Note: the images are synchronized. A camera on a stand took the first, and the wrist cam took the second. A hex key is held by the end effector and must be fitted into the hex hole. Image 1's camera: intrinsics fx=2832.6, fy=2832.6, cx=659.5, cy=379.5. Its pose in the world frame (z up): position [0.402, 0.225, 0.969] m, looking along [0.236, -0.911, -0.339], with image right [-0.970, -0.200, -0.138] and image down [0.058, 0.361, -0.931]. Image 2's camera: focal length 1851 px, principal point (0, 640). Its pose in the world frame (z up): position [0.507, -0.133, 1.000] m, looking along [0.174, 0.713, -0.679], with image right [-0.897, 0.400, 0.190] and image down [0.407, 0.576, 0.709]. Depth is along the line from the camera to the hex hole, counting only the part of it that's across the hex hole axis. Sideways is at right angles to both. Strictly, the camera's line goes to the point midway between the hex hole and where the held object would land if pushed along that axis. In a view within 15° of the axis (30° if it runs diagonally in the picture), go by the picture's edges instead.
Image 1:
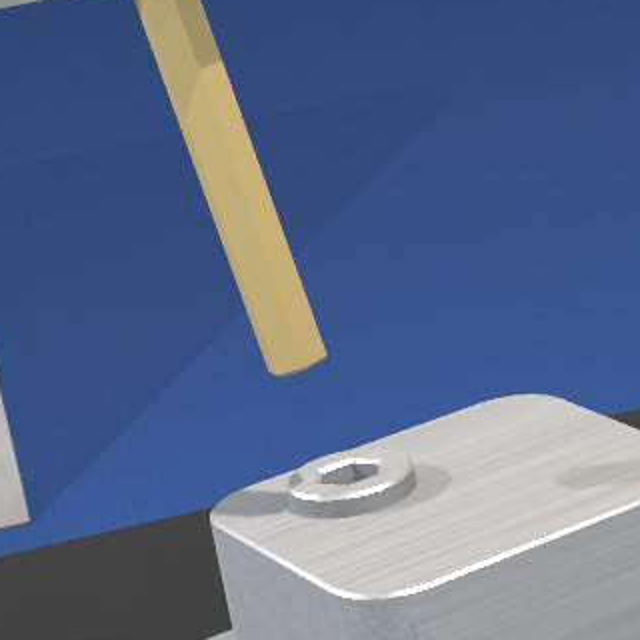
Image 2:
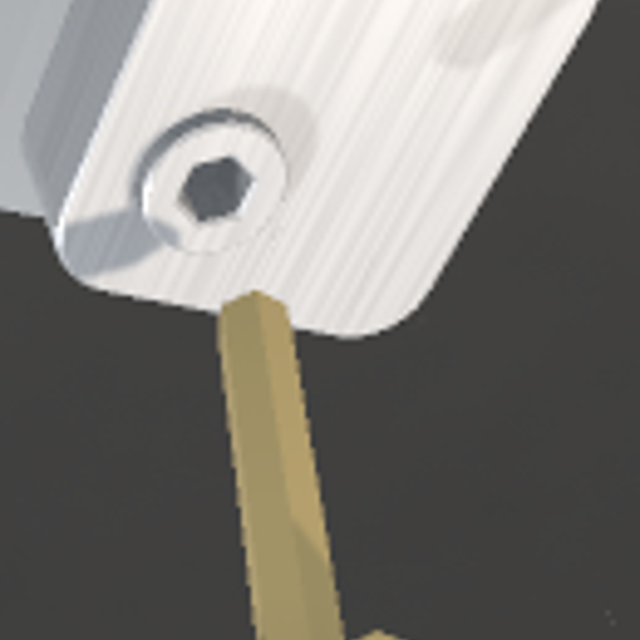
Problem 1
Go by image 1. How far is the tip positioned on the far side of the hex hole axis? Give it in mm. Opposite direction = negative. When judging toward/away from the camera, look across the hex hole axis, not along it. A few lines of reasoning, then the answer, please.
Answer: Image 1: tip at (299, 366), hex hole at (349, 471)
Image 2: tip at (251, 316), hex hole at (216, 192)
Let g be the gap along the axis, d the offset away from image 1's camera, and s the offset to the right in image 1
s ≈ -3.0 mm
In image 1 it looks 11.3 mm out along the axis: 0.94 g + 0.35 d = 11.3
In image 2 it looks 10.6 mm out along the axis: 0.6 g - 0.76 d - 0.26 s = 10.6
Solving: g = 13.0 mm, d = -2.7 mm
Answer: -2.7
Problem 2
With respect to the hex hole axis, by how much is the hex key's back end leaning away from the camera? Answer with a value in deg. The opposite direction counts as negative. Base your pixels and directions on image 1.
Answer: 7
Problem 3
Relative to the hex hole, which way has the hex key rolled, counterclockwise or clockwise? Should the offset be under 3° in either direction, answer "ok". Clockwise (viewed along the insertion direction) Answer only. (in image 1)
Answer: counterclockwise
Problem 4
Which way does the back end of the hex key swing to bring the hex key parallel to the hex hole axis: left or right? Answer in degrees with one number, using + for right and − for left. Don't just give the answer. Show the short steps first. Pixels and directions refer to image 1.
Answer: Tip at (299, 366)
30 mm back along its center line: (197, 84)
If it were straight, that would be at (243, 79)
The difference has a component of 46.2 px left
At about 10.32 px/mm, that's 46.2 / 10.32 = 4.5 mm
Its back end leans asin(4.5 / 30) = 9° that way, so its tip points right
Answer: 9
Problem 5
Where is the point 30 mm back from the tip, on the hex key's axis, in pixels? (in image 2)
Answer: (289, 570)
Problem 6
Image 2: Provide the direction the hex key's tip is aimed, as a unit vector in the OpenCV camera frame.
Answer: [0.00, -0.74, 0.67]
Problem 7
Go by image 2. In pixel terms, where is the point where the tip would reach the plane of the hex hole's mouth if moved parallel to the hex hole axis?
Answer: (210, 230)
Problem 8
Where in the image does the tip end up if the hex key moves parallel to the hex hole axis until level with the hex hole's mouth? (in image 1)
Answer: (322, 485)
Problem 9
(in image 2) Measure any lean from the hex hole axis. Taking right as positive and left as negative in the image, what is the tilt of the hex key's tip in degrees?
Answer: 10°
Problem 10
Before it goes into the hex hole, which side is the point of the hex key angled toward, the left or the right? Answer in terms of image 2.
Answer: It's angled toward the right.
